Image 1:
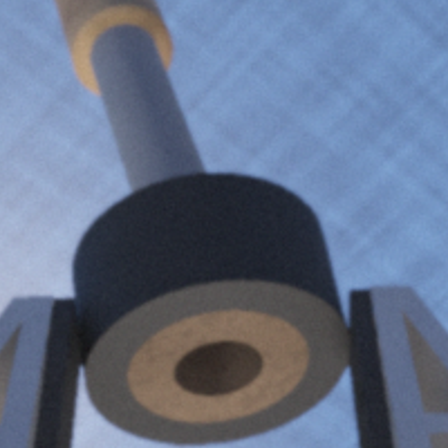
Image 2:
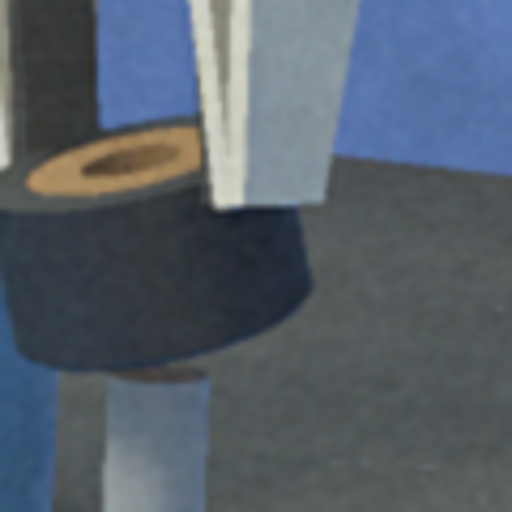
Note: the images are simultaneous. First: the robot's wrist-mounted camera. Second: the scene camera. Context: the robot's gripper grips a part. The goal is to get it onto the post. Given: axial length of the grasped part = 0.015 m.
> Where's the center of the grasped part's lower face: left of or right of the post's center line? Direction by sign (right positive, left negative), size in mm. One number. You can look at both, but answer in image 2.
0.5
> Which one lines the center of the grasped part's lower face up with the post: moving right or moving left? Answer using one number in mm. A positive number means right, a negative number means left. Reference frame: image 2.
-0.5
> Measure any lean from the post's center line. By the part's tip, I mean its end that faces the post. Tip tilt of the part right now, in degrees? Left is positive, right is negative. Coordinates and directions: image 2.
-14°
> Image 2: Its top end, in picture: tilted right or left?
left
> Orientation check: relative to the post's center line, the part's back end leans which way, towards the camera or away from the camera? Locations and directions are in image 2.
Towards
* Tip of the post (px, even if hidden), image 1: [188, 237]
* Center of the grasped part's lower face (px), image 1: [198, 257]
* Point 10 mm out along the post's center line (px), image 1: [206, 289]
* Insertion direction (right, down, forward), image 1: [-0.21, -0.63, 0.75]
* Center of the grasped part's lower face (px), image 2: [165, 322]
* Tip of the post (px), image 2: [158, 373]
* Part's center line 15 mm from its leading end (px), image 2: [131, 164]
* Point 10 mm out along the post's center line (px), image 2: [162, 265]
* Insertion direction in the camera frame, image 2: [-0.04, 0.95, 0.31]
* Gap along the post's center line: 4.8 mm
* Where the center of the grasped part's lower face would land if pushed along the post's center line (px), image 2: [163, 373]
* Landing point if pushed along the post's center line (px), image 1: [189, 233]
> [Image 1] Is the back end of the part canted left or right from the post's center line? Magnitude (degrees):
Left, 7°
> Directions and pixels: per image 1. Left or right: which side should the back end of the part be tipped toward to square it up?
Right
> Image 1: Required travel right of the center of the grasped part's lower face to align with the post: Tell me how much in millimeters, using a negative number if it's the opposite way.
-0.3
